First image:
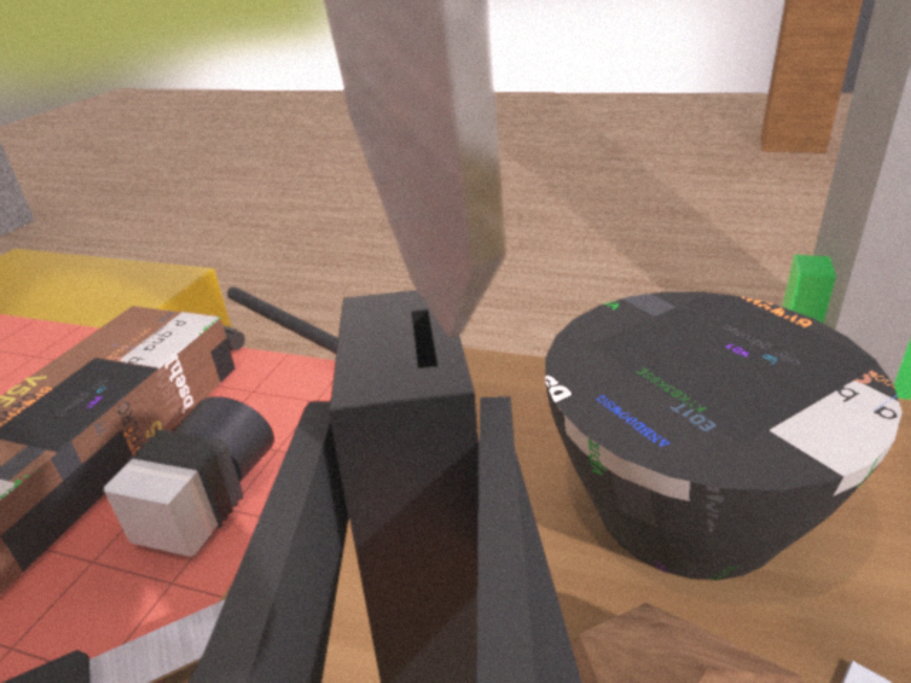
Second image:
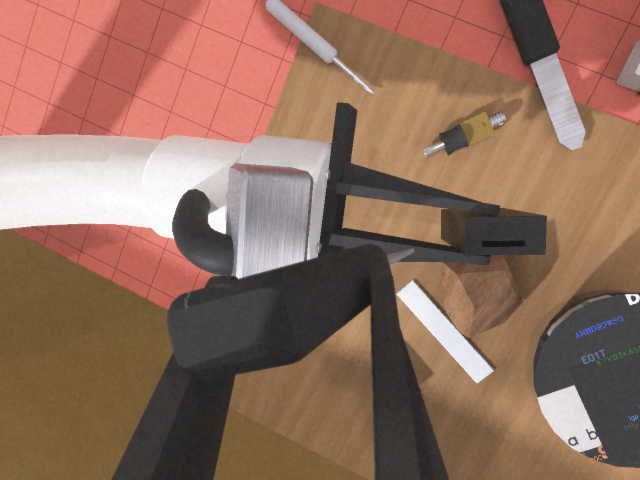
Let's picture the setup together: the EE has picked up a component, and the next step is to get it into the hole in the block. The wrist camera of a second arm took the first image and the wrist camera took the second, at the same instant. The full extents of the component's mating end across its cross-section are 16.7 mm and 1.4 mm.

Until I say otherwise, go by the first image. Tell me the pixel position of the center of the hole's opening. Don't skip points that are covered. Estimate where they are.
(423, 336)

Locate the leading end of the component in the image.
(435, 305)

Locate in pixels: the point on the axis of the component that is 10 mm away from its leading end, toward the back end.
(406, 131)

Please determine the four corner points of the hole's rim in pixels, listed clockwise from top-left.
(411, 311), (428, 309), (438, 366), (417, 369)

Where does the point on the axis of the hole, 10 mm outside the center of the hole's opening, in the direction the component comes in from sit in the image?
(415, 266)

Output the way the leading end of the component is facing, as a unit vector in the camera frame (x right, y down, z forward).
[0.10, 0.74, 0.66]

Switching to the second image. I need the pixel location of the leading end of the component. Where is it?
(395, 253)

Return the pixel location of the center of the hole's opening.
(503, 243)

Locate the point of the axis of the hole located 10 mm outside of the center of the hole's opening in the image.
(511, 247)

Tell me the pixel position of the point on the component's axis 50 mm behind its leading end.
(361, 269)

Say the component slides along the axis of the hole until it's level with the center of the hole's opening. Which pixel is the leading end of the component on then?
(391, 245)

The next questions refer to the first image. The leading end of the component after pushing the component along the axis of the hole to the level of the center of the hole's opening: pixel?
(465, 619)

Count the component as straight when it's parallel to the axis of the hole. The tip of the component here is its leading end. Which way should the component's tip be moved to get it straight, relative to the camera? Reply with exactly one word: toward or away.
toward

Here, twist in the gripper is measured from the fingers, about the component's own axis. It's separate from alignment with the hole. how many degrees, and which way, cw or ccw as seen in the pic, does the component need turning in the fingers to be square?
15.1° cw

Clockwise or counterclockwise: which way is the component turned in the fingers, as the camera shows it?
counterclockwise

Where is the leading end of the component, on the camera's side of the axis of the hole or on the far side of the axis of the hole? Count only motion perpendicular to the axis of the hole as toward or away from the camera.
camera's side

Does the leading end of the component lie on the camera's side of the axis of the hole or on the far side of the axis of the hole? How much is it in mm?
camera's side, 46.9 mm

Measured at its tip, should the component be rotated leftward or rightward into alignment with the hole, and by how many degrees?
Leftward, 3.3°

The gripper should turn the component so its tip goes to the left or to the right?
So the tip goes to the left.

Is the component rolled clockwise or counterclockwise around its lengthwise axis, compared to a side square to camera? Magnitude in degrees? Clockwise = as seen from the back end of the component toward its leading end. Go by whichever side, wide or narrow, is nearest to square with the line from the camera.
counterclockwise, 15.9°

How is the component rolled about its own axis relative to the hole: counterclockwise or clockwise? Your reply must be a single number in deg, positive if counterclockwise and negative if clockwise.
15.6

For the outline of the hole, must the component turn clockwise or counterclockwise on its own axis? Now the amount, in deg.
clockwise, 15.6°
